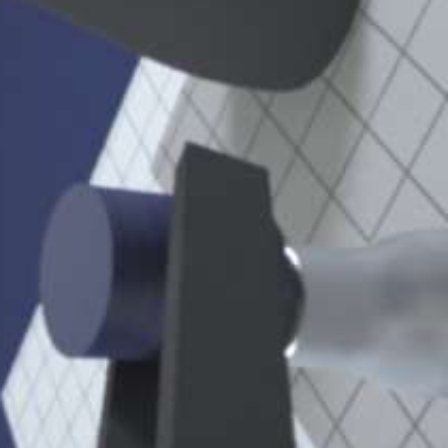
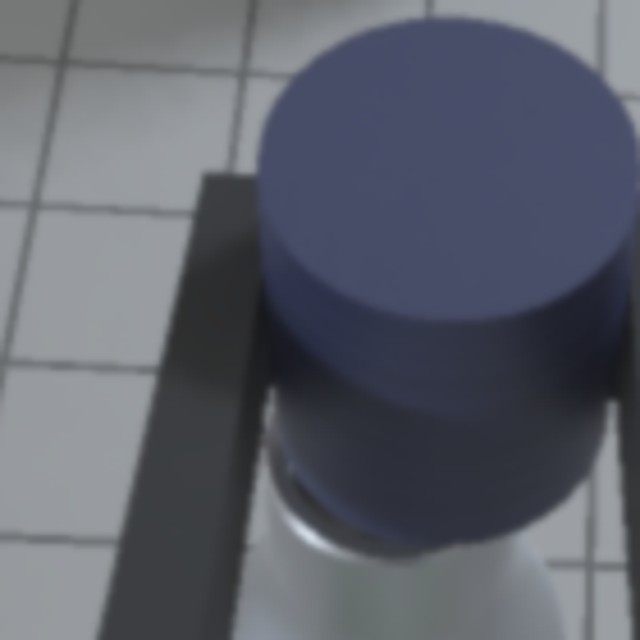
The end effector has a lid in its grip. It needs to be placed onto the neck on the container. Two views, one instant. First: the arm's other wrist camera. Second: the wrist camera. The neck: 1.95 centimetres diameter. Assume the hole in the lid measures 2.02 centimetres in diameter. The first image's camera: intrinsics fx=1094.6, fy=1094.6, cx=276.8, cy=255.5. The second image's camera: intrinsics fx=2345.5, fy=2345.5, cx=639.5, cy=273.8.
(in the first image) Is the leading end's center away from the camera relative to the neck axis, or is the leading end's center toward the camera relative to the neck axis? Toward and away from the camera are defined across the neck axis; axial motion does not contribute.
toward
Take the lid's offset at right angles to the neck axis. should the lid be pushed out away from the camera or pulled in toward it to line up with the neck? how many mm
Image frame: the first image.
pushed out away from the camera, 1.4 mm
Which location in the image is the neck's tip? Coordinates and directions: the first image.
[267, 304]
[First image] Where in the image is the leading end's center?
[245, 282]
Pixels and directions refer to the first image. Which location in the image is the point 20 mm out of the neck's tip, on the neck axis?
[154, 298]
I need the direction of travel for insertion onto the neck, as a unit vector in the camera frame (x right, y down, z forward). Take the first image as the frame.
[0.83, 0.07, 0.56]
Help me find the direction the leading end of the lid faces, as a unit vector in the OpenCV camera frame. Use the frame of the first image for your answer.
[0.83, 0.07, 0.56]
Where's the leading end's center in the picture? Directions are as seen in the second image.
[442, 401]
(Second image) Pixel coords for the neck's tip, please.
[395, 447]
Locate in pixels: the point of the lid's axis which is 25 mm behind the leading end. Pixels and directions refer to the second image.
[450, 191]
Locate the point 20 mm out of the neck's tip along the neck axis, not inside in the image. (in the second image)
[396, 292]
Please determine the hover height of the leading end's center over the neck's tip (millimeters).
5.4 mm
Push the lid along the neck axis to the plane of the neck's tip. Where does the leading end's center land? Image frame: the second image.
[441, 440]
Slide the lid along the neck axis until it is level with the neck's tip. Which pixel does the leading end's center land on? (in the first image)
[274, 284]
